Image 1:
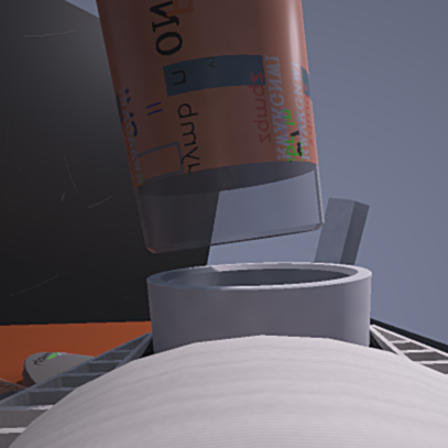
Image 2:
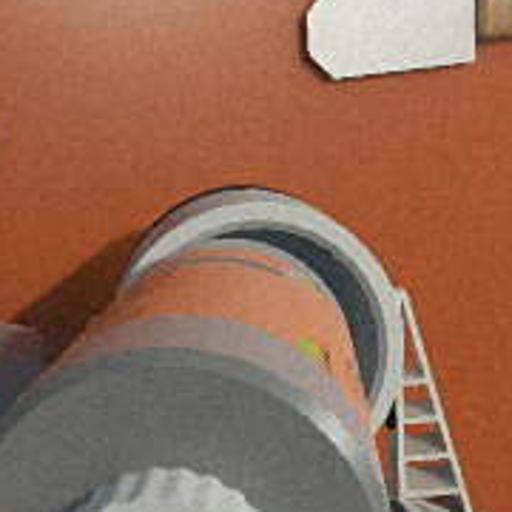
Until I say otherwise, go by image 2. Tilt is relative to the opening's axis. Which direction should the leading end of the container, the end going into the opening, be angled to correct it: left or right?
left

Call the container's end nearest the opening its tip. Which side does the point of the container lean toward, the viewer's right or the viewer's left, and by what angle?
The viewer's right, 6°

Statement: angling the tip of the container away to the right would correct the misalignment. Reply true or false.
false

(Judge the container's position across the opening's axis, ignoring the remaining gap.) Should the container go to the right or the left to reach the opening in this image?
The right
